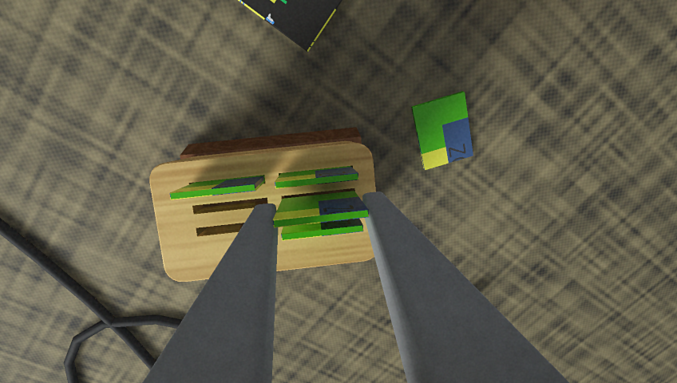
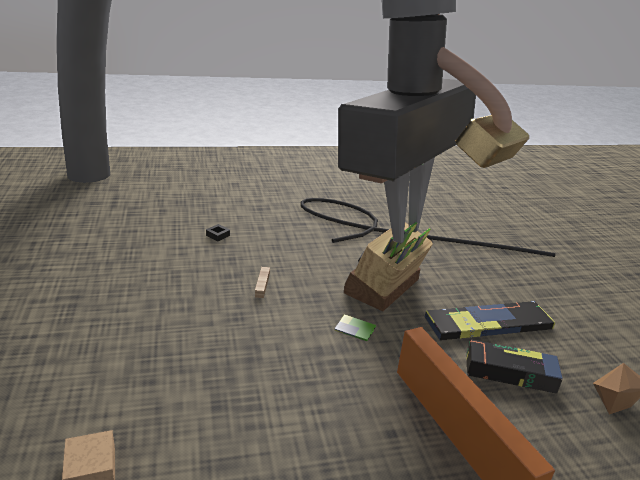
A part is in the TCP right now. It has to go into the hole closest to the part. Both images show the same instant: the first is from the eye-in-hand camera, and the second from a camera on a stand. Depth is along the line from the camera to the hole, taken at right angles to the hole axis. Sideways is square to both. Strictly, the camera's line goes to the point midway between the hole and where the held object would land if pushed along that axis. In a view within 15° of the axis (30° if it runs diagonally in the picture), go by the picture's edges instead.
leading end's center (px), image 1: (318, 197)
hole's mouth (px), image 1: (318, 196)
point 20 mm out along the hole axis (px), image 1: (319, 207)
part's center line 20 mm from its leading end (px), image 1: (320, 209)
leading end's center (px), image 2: (396, 251)
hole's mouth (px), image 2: (395, 253)
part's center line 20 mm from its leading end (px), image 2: (405, 236)
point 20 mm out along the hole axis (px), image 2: (404, 238)
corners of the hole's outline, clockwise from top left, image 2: (388, 257), (400, 247), (403, 249), (390, 259)
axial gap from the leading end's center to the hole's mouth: 2.3 mm
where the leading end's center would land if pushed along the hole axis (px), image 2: (395, 253)
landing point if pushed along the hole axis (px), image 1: (318, 196)
